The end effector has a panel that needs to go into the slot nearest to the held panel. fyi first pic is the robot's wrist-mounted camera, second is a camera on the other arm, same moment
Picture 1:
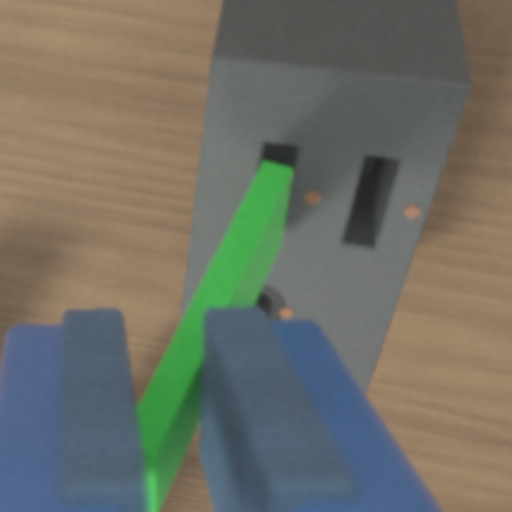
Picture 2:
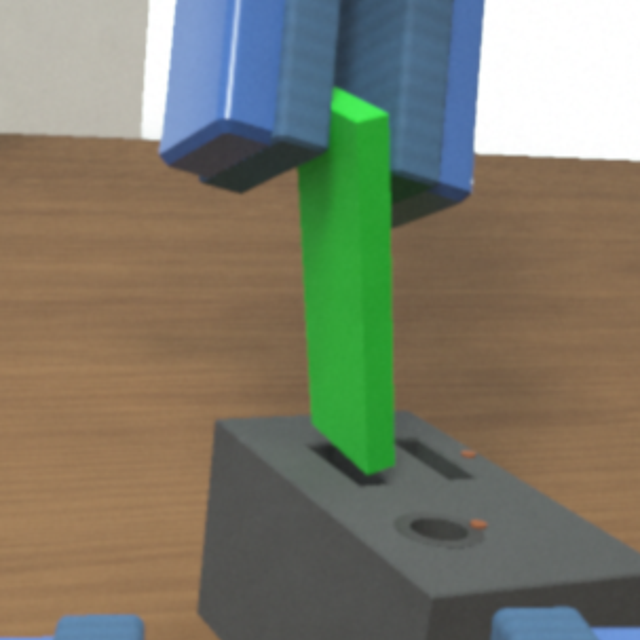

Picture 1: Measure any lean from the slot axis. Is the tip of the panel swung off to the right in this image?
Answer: Yes.
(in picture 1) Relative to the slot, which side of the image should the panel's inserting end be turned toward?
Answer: Left
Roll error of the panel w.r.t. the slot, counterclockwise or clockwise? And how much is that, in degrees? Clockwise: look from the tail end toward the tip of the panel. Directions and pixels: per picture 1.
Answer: counterclockwise, 2°
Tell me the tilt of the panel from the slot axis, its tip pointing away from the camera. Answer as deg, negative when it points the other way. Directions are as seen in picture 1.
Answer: -7
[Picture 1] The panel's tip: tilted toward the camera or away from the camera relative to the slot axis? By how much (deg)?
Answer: toward, 7°
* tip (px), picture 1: (273, 203)
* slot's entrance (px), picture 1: (272, 191)
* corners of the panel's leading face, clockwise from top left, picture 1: (264, 159), (293, 167), (281, 243), (255, 235)
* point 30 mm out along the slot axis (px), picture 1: (258, 348)
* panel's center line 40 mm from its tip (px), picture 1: (160, 436)
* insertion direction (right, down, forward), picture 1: [0.21, -0.66, 0.72]
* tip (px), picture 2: (352, 445)
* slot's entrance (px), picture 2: (348, 463)
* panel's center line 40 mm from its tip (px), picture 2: (340, 151)
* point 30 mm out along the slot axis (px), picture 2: (378, 237)
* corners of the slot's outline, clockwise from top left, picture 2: (306, 444), (335, 442), (392, 483), (361, 485)
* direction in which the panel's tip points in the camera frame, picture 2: [0.10, 0.81, 0.58]
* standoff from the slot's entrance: 2.6 mm
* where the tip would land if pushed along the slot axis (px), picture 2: (349, 463)
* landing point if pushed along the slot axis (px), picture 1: (274, 192)
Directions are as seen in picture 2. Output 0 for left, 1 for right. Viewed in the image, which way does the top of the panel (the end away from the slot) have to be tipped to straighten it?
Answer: 1
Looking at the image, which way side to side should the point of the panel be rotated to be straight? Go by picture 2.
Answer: Left
